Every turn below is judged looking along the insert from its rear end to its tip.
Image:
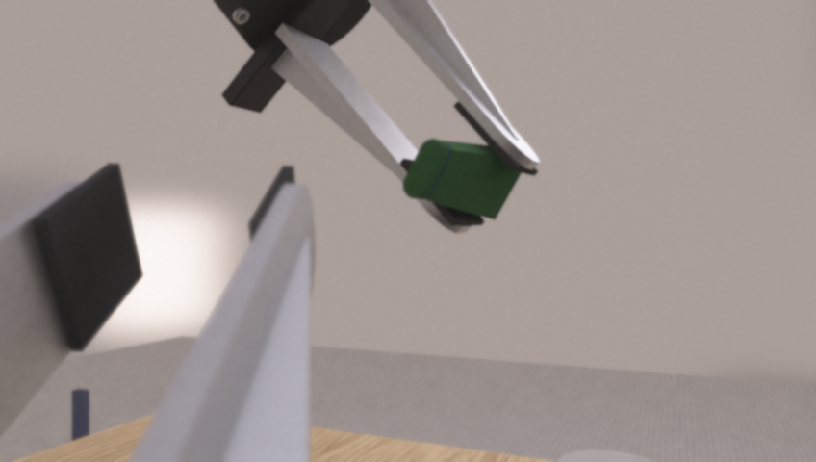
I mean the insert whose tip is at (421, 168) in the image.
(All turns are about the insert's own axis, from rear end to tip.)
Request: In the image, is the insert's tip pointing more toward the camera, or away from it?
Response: Toward
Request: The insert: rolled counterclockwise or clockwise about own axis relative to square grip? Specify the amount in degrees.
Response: Clockwise, 18.0 deg
